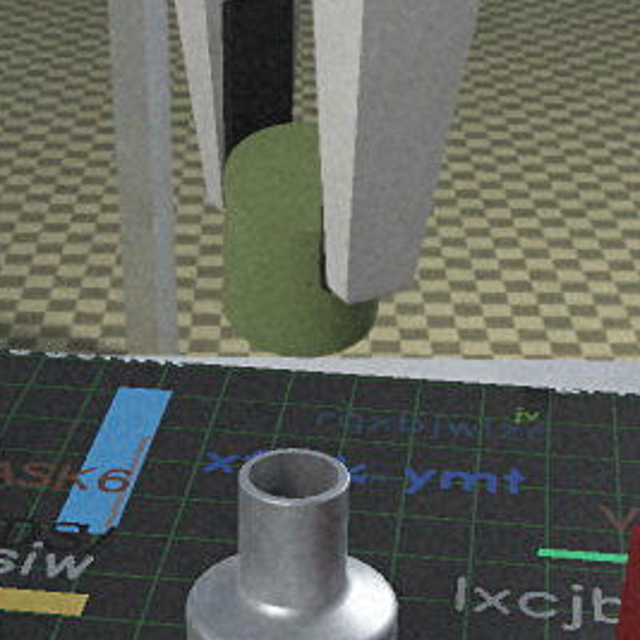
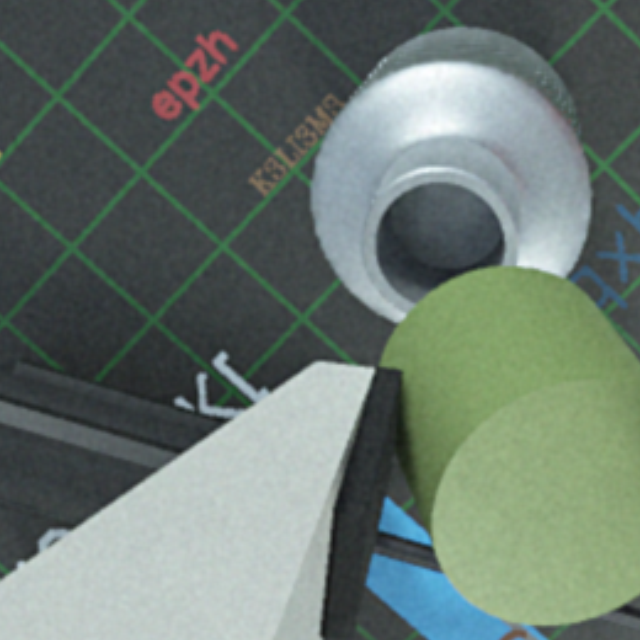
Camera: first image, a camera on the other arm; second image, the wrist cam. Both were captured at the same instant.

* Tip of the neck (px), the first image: (293, 474)
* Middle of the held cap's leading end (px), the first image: (300, 303)
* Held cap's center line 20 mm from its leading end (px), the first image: (308, 188)
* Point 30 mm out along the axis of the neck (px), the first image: (295, 293)
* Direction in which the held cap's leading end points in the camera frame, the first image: [-0.06, 0.58, 0.81]
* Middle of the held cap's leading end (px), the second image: (496, 377)
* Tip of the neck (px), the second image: (440, 246)
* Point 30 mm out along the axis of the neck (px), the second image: (421, 324)
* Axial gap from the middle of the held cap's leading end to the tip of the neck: 31.9 mm
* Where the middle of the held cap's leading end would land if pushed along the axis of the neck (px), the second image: (502, 285)
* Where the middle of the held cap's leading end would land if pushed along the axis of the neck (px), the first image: (297, 501)
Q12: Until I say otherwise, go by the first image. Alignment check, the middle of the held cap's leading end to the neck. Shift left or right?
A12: Left
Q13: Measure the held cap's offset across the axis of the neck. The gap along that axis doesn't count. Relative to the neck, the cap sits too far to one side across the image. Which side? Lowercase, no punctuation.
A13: right
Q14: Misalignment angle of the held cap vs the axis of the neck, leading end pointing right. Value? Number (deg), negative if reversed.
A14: -2.4
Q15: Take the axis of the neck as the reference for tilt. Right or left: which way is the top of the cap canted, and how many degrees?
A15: Right, 2.4 degrees
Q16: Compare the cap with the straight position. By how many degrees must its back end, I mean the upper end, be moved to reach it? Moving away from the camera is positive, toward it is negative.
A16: +18.5°
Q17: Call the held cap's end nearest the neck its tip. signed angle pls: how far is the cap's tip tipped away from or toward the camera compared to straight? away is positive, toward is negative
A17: +18.5°
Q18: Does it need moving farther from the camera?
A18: Yes.
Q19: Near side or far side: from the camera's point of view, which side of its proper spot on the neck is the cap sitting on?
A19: Near side
